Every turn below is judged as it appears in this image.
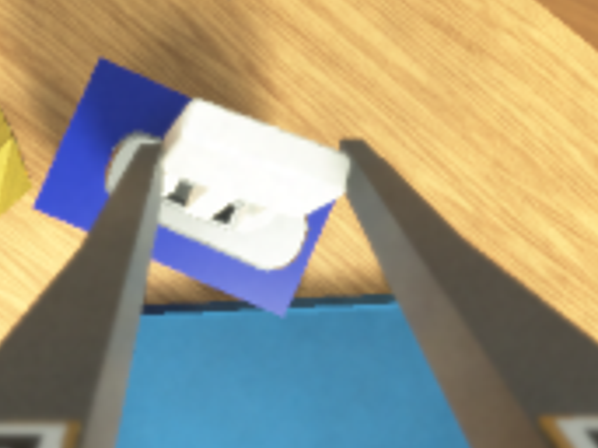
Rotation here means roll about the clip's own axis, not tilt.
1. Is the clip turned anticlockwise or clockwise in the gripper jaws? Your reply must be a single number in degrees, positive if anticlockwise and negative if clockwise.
-17

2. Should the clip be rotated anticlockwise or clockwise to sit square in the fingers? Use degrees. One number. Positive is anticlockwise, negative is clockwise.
17
